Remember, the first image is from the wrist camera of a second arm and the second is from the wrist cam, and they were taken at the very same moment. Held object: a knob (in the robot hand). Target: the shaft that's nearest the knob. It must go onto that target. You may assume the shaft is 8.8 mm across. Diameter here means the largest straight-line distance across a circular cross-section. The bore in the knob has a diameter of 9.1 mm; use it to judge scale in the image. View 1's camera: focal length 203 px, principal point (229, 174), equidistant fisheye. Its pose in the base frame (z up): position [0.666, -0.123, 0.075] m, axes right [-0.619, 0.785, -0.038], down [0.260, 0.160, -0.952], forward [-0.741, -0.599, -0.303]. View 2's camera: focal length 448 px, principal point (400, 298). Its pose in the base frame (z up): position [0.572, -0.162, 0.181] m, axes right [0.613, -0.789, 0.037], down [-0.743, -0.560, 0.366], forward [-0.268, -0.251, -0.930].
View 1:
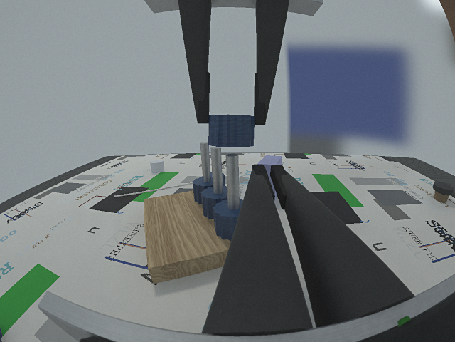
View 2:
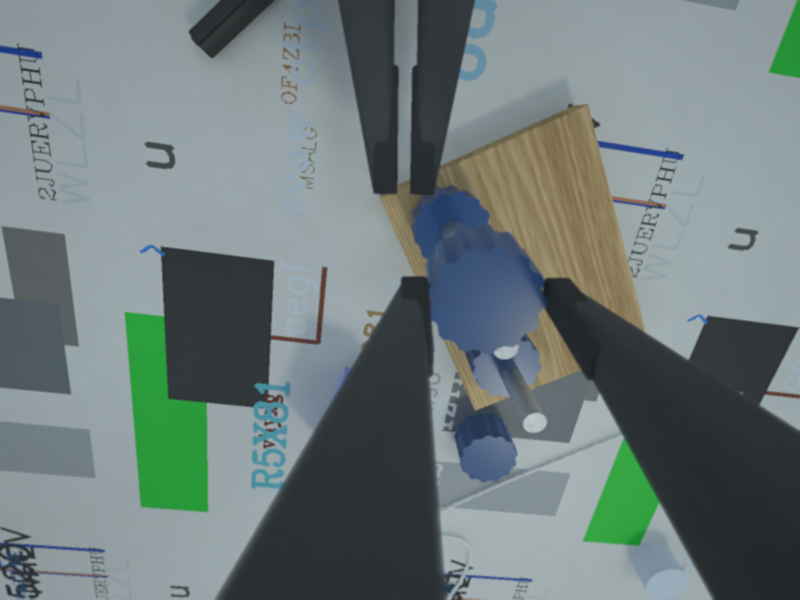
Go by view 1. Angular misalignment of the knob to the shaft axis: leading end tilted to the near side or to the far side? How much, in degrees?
4° to the near side
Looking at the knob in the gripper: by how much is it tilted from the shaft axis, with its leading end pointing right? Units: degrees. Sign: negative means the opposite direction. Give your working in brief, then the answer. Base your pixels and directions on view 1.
Leading end at (231, 145)
20 mm back along its center line: (231, 116)
If it were straight, that would be at (230, 116)
The difference has a component of 1.6 px right
At about 1.45 px/mm, that's 1.6 / 1.45 = 1.1 mm
Its tail end leans asin(1.1 / 20) = 3° that way, so its leading end points left
So: -3
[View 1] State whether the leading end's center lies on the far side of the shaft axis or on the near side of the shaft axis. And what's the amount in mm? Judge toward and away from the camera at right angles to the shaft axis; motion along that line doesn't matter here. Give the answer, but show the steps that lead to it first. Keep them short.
View 1: leading end at (231, 145), shaft at (232, 154)
View 2: leading end at (476, 274), shaft at (471, 260)
Let g be the gap along the axis, d the offset away from view 1's camera, and s the offset to the right in view 1
s ≈ -0.4 mm
In view 1 it looks 7.0 mm out along the axis: 0.98 g + 0.21 d = 7.0
In view 2 it looks 4.4 mm out along the axis: 0.34 g + 0.78 d - 0.53 s = 4.4
Solving: g = 6.6 mm, d = 2.5 mm
So: 2.5 mm to the far side
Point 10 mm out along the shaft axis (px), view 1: (231, 140)
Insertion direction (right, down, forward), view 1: [0.04, 0.95, 0.30]
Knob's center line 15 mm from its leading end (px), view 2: (483, 294)
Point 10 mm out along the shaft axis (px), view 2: (477, 269)
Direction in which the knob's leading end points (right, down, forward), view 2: [0.02, -0.43, 0.90]
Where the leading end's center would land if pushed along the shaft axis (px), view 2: (472, 267)
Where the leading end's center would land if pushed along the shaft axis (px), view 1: (231, 154)
